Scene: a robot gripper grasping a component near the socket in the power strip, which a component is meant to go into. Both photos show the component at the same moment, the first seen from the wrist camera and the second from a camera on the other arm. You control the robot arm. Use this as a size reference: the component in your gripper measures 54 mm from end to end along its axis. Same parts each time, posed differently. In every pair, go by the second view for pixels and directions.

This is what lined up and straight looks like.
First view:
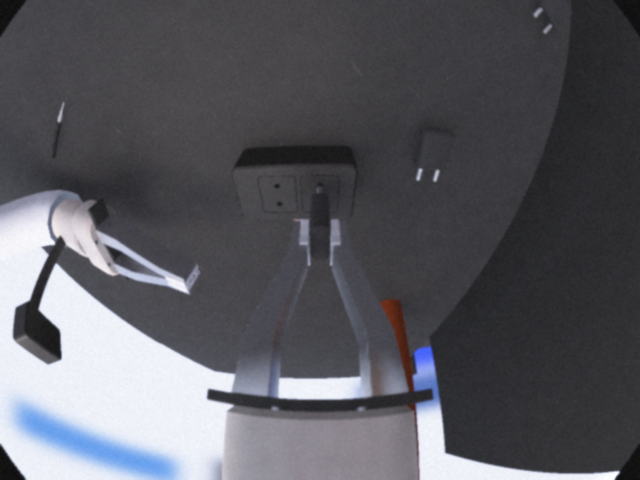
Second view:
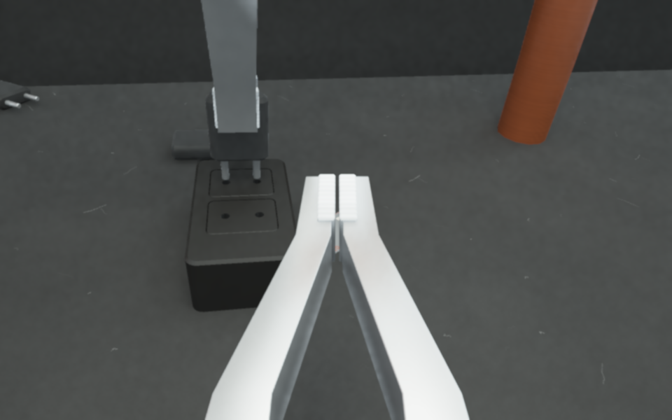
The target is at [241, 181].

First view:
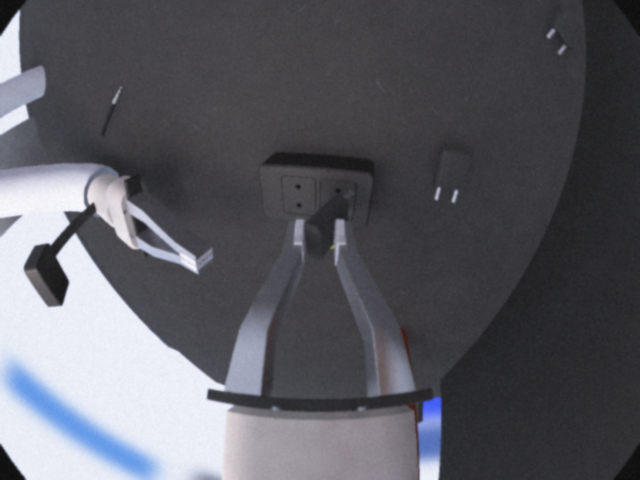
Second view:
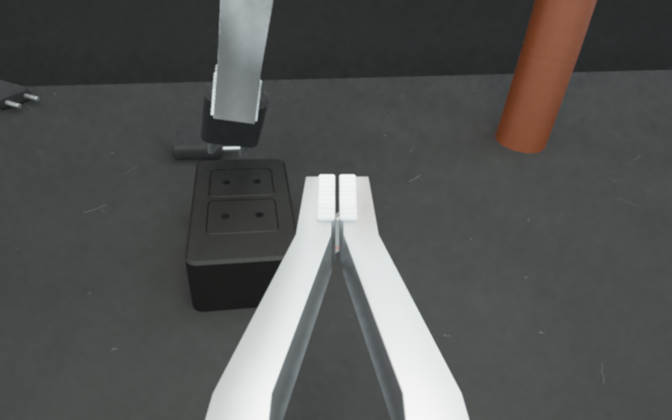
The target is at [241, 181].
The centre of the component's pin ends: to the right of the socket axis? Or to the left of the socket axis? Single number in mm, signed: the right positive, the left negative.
-7.9
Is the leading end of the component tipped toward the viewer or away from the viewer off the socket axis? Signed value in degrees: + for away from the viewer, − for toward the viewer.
25
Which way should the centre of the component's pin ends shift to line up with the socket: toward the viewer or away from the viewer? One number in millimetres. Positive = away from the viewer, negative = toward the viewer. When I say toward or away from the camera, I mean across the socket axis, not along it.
-12.8
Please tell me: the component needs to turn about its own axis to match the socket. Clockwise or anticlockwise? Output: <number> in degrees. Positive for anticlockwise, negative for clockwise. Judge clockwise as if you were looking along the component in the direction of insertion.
0
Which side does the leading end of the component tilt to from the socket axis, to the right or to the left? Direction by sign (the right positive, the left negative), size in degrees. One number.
-9
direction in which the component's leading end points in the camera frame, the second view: [-0.31, 0.48, 0.82]
